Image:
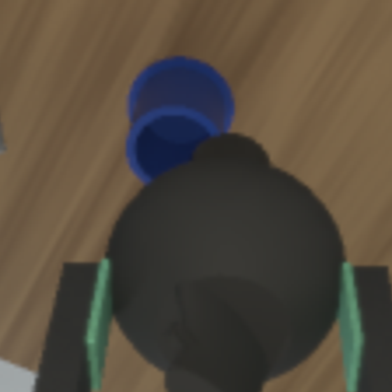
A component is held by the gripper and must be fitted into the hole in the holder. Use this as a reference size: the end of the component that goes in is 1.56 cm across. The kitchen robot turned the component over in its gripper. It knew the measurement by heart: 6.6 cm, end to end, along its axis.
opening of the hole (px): (174, 151)
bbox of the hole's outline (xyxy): [134, 114, 215, 186]
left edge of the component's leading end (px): (191, 164)
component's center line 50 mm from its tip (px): (223, 338)
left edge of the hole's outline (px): (134, 148)
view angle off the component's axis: 28 degrees
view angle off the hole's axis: 27 degrees
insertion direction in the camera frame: [-0.01, -0.45, 0.89]
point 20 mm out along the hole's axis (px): (168, 201)
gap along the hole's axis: 11.8 mm
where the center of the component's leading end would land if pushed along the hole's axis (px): (230, 140)

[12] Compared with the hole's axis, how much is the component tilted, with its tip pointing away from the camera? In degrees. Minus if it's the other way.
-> 0

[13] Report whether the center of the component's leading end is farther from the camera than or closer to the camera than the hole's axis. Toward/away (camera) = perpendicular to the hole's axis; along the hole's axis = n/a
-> closer

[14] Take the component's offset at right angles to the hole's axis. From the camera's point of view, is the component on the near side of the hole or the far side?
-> The near side.
